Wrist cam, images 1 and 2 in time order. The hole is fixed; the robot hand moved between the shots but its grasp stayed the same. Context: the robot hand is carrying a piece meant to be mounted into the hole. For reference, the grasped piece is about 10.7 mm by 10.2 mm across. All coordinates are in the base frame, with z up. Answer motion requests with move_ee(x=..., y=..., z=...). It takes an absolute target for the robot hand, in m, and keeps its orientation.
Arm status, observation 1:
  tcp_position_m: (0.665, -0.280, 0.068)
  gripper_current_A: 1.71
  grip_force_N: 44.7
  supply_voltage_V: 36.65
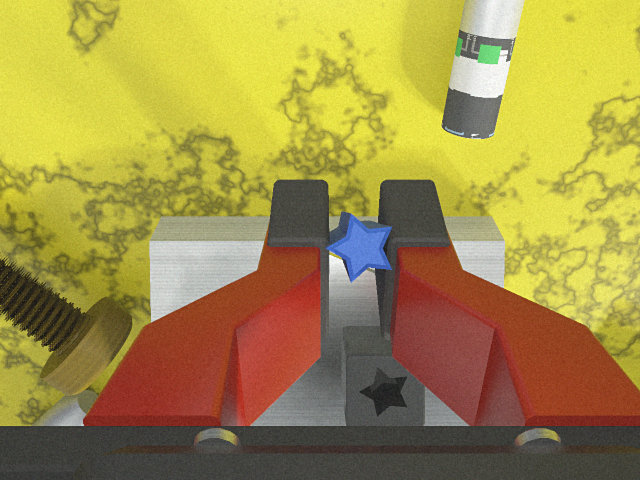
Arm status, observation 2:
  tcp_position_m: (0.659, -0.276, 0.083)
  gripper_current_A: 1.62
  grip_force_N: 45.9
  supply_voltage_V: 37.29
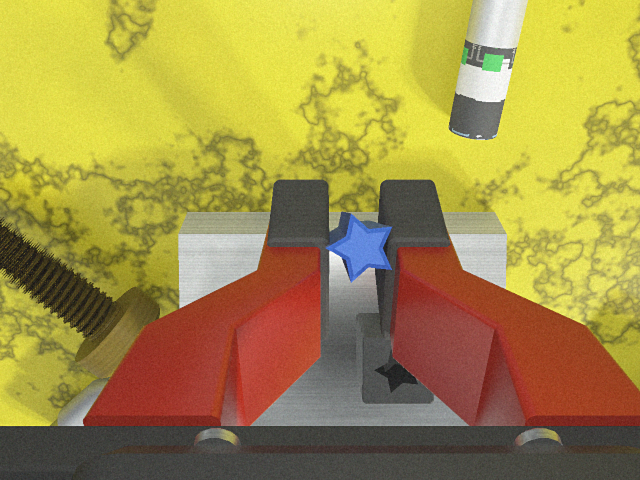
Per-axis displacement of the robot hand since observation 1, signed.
(-0.006, 0.004, 0.015)
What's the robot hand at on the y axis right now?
-0.276 m
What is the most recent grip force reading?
45.9 N
